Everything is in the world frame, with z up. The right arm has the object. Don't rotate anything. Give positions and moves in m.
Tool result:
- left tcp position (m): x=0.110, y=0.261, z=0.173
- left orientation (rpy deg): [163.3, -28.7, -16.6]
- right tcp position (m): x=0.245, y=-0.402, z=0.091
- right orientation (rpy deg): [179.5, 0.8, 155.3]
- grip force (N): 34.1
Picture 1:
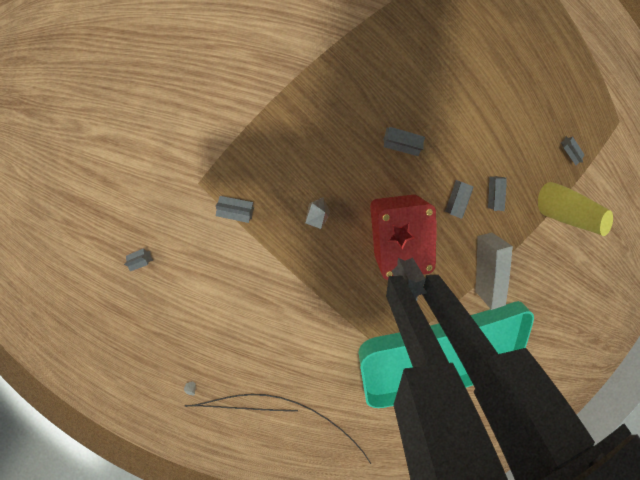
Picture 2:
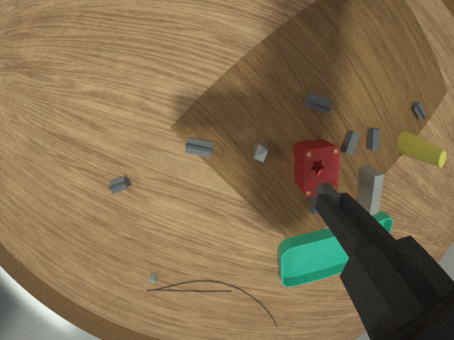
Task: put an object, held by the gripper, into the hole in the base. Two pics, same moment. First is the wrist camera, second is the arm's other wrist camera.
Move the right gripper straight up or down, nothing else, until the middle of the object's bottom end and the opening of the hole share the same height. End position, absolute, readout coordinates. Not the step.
x=0.245, y=-0.402, z=0.070

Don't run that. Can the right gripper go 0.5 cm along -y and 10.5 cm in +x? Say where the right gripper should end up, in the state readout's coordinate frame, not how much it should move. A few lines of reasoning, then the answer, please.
Now at x=0.245, y=-0.402, z=0.091
Move by x=0.105, y=-0.005, z=0.000
x: 0.245 + 0.105 = 0.350
y: -0.402 - 0.005 = -0.407
z: 0.091 + 0.000 = 0.091
Answer: x=0.350, y=-0.407, z=0.091
